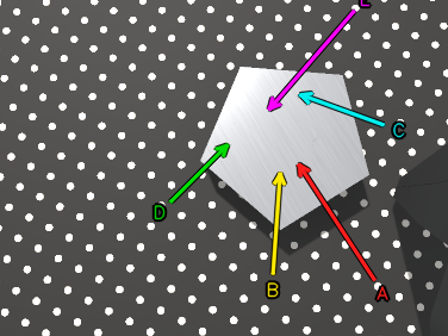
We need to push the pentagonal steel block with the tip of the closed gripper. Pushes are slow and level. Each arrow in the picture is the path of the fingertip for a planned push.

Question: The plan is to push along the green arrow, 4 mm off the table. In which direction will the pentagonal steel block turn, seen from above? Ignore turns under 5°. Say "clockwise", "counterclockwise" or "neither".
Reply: clockwise
